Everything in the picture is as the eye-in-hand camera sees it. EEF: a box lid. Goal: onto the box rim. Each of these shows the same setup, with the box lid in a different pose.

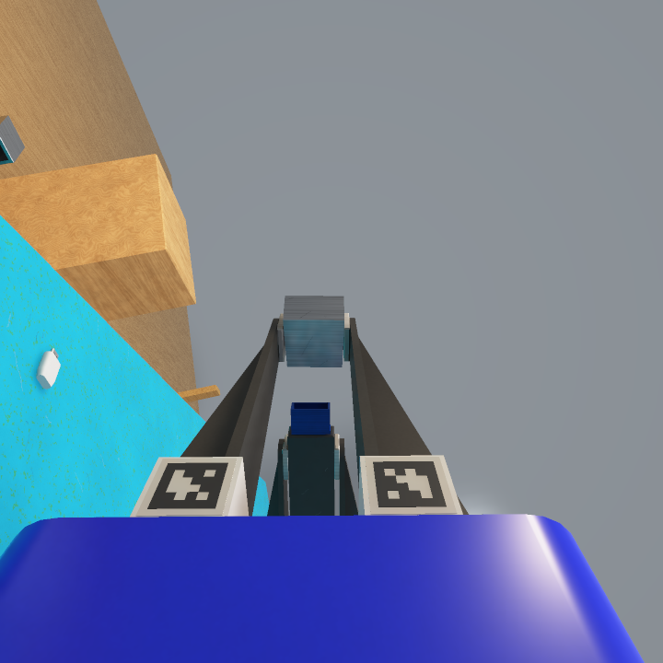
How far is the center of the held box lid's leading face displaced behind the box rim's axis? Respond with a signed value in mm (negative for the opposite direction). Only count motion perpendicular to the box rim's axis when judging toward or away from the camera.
-1

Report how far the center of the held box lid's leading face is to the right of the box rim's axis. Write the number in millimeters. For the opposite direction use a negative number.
2
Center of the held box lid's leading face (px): (315, 355)
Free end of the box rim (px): (310, 405)
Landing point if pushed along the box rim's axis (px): (315, 407)

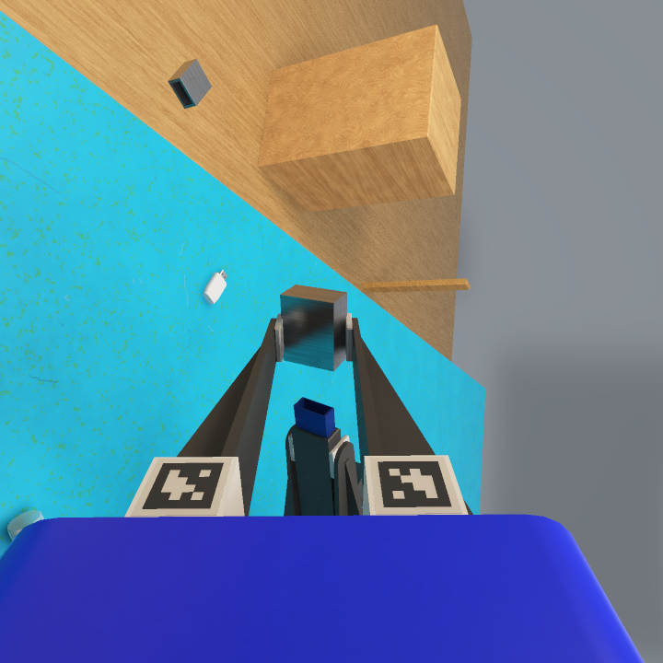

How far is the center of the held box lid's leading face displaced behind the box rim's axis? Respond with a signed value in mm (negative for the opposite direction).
-4

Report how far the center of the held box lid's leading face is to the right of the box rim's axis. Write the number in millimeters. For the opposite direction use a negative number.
2
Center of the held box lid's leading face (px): (315, 359)
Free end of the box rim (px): (313, 406)
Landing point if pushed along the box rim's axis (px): (319, 412)

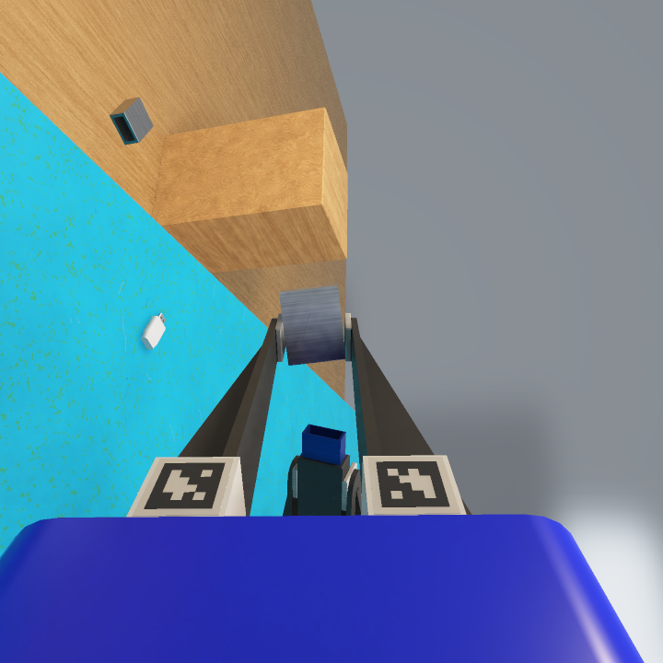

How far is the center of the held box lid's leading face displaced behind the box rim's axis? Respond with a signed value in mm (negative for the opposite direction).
4

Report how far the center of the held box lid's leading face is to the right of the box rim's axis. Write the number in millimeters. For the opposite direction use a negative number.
-3
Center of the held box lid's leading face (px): (317, 359)
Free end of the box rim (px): (324, 432)
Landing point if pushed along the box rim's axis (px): (317, 426)
